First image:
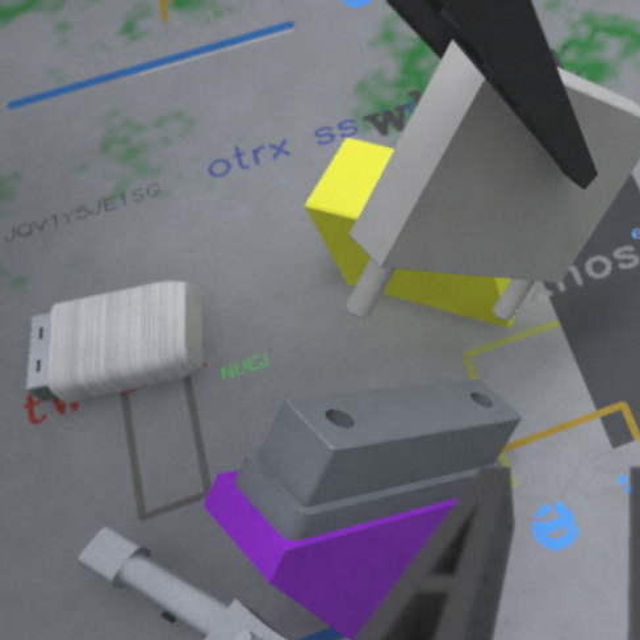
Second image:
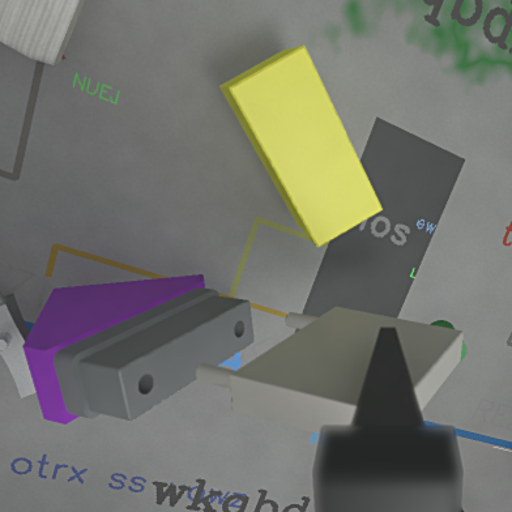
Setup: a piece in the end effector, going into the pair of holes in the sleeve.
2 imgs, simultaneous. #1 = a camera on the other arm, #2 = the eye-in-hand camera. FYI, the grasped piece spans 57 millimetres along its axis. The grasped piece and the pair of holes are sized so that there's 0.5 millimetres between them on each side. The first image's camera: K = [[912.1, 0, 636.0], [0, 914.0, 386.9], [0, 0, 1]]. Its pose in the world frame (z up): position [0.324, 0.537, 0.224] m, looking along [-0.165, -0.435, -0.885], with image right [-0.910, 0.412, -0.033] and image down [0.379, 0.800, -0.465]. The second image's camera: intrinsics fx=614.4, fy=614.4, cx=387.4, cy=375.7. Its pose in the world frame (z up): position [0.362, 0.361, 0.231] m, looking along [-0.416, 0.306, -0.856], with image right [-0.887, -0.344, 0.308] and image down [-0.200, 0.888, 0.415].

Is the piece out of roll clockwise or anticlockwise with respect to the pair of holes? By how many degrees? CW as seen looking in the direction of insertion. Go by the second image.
Clockwise, 1°
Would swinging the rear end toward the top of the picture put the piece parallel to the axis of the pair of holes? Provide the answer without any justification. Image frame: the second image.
Yes
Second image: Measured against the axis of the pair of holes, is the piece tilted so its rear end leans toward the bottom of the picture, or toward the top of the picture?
Down
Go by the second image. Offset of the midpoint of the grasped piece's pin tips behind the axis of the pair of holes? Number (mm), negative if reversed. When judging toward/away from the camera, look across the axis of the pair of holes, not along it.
-3
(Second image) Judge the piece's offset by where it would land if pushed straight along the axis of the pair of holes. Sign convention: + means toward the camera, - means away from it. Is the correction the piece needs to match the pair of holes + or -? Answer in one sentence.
The correction is -.
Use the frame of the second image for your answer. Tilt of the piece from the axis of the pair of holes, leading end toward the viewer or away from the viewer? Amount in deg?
Toward, 2°
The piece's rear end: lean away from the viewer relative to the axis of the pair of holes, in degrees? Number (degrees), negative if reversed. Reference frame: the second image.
2
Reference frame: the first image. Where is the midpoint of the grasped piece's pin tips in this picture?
(436, 314)
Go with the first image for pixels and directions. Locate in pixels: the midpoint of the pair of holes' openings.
(417, 408)
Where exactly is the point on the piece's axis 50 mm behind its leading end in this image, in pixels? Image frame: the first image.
(556, 111)
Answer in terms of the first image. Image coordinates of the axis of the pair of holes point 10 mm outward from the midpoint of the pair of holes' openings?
(437, 371)
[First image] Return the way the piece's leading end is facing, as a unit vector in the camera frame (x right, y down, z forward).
[-0.55, 0.76, 0.35]
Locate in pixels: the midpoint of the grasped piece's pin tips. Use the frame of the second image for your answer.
(248, 342)
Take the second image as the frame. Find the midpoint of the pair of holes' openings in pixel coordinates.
(197, 354)
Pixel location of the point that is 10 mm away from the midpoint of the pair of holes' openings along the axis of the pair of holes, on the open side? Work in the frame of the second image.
(224, 358)
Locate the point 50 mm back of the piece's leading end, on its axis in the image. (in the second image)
(407, 378)
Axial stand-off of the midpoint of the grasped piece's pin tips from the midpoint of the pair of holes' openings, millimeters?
20 mm
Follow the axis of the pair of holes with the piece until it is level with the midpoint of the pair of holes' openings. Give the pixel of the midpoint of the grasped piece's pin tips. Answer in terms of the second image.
(193, 333)
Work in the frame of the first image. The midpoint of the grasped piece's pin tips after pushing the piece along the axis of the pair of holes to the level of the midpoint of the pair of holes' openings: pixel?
(397, 389)
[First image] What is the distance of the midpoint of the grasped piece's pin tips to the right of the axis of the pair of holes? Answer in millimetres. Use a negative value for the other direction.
-6
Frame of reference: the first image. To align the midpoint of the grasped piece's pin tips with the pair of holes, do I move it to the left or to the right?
Right
